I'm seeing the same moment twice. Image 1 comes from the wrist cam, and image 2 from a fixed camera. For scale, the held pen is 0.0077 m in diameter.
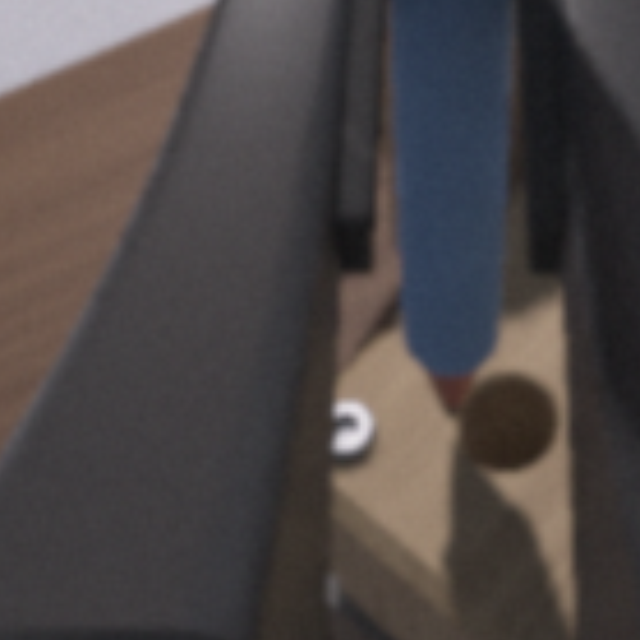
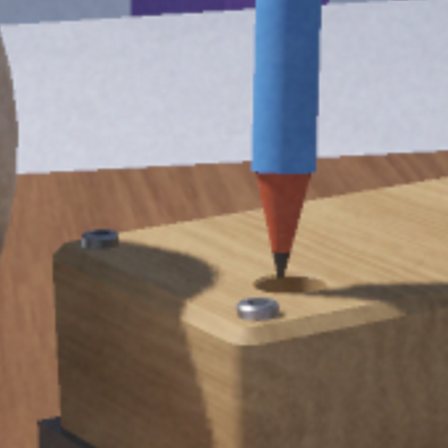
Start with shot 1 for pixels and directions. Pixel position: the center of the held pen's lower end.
(451, 415)

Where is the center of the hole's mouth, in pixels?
(507, 421)

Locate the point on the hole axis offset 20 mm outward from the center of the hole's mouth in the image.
(472, 287)

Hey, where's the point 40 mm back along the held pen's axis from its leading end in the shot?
(451, 100)

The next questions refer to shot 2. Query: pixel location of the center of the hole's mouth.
(291, 283)

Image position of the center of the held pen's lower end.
(280, 278)

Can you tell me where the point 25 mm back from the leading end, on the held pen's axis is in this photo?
(286, 64)

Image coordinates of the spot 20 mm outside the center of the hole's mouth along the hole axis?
(288, 119)

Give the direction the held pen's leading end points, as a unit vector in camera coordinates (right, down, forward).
[-0.02, 0.98, 0.19]

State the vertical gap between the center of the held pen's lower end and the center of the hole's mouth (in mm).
1.9 mm

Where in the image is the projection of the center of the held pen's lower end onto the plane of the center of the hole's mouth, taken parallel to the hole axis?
(281, 293)

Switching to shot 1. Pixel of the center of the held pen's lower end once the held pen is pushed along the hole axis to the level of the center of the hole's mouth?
(454, 426)

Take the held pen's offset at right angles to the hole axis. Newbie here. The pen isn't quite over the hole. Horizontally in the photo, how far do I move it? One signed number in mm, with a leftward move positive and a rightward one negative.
-4.4 mm

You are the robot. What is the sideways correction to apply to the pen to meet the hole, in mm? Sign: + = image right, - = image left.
+4.4 mm

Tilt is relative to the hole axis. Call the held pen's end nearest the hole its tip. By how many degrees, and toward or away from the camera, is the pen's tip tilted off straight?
2 degrees, away from the camera.

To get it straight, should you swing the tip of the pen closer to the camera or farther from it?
closer

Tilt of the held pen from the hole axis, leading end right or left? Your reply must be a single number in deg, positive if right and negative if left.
-9

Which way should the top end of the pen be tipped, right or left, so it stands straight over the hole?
It should be tipped left.
